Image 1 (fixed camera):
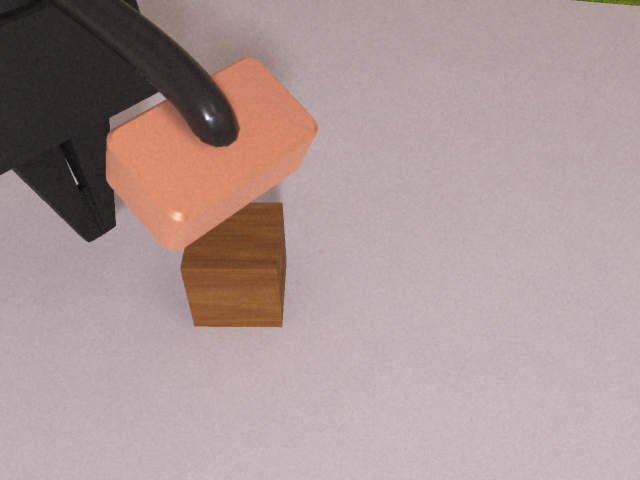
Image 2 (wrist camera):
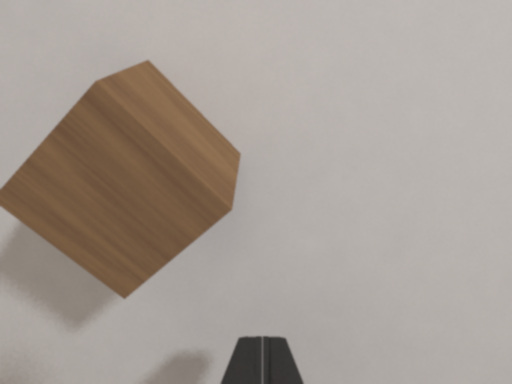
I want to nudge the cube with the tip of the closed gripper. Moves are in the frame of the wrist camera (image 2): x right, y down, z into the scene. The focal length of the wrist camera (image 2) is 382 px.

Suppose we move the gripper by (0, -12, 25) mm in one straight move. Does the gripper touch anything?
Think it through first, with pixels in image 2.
Path of the gripper's tip: (262, 340) to (262, 288)
Height above the table: 34 mm to 6 mm
Nothing is in the way.
Answer: No.

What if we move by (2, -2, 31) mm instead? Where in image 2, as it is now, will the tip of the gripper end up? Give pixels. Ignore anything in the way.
(264, 308)

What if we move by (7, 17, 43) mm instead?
(275, 342)

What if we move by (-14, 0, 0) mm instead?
(222, 340)

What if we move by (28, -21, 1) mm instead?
(340, 279)

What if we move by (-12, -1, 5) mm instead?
(227, 332)

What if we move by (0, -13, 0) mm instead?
(261, 303)
